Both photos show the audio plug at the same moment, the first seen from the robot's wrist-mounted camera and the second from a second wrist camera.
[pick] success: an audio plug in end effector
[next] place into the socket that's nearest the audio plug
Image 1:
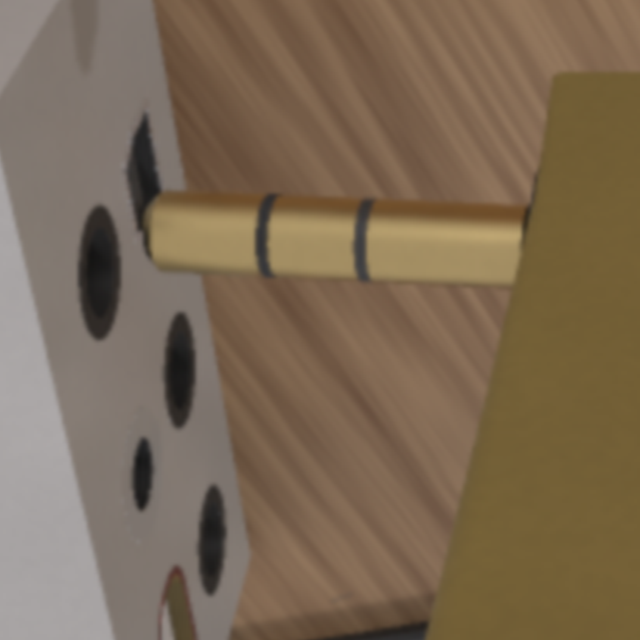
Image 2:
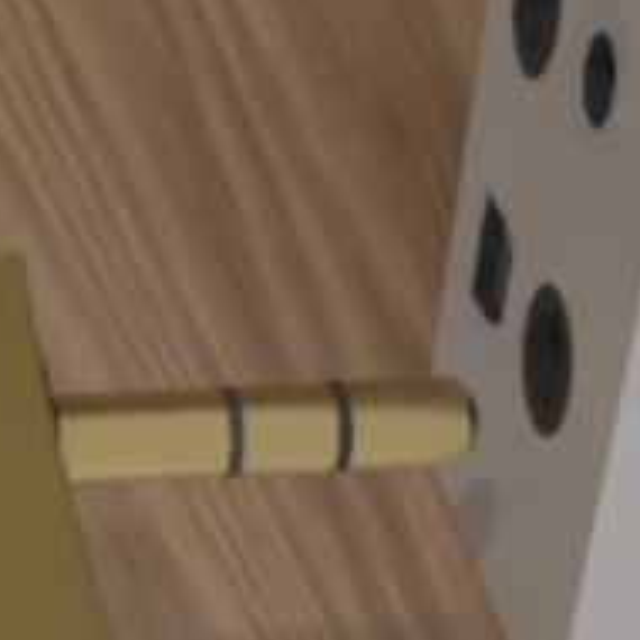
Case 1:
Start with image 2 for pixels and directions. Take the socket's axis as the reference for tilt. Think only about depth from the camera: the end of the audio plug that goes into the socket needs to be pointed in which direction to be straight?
Toward the camera
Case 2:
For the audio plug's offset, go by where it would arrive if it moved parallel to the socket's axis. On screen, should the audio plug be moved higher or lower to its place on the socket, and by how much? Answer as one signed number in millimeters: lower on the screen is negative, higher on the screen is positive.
+4 mm
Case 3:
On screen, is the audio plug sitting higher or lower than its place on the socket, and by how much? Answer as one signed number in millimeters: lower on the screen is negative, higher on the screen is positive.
-4 mm
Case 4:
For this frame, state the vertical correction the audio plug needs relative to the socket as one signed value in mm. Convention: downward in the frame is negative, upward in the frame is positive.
+4 mm
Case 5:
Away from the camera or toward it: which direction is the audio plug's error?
Away from the camera.
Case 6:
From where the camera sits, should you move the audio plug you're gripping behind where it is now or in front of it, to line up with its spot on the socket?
In front
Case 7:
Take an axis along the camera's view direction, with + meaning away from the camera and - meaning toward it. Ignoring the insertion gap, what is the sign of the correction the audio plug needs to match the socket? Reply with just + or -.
-
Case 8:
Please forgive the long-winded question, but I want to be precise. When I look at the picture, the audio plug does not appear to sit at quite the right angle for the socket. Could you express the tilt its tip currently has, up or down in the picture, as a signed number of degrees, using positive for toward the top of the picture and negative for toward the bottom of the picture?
+2°
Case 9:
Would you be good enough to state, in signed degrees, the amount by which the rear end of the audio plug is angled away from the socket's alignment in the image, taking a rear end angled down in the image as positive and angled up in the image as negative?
+2°
